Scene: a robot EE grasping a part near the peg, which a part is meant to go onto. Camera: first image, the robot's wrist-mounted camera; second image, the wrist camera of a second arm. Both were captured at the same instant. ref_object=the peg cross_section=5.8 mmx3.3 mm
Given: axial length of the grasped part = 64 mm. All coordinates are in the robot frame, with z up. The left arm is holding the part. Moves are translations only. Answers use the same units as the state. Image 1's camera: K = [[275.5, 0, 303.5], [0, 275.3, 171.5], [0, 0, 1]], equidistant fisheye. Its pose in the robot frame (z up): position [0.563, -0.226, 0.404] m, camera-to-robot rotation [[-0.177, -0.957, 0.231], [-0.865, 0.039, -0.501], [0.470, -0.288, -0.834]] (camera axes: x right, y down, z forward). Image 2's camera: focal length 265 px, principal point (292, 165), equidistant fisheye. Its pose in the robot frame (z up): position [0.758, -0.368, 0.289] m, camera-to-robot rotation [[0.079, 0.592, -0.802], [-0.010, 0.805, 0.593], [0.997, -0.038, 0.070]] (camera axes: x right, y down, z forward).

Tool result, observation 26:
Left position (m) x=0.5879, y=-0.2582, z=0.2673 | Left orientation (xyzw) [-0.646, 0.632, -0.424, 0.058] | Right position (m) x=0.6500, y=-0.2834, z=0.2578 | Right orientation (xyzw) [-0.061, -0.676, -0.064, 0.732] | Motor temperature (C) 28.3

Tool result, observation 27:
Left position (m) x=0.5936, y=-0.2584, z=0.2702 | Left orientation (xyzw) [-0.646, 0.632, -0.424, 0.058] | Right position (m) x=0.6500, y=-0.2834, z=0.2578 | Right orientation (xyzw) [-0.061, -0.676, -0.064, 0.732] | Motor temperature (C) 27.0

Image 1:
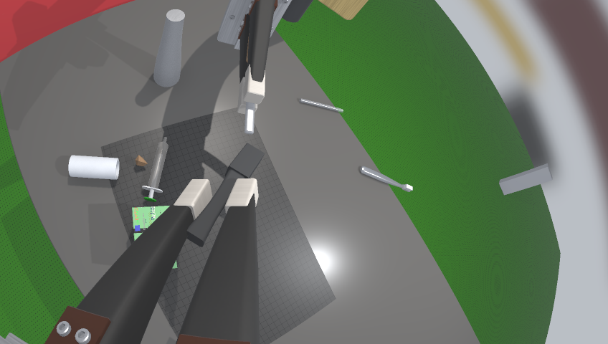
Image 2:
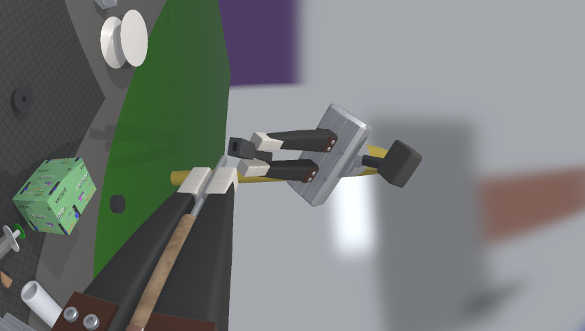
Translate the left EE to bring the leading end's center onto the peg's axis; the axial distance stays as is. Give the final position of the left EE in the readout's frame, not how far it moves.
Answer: x=0.5937, y=-0.2563, z=0.2669
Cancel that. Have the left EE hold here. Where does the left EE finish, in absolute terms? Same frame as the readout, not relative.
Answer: x=0.5936, y=-0.2584, z=0.2702
